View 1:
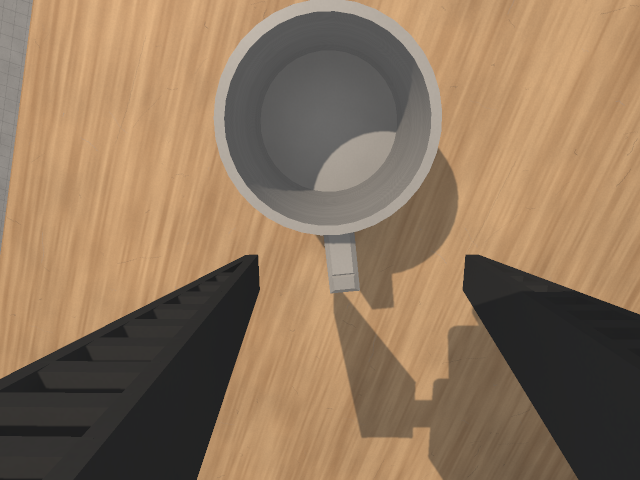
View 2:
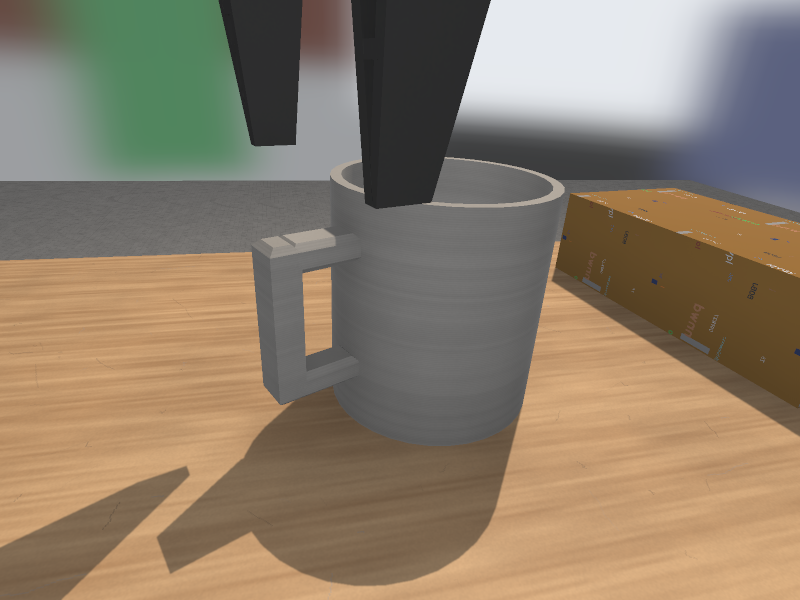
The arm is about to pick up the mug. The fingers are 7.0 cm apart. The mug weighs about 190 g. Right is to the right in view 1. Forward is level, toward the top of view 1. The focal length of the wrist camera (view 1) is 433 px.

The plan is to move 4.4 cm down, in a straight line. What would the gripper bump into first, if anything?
Nothing
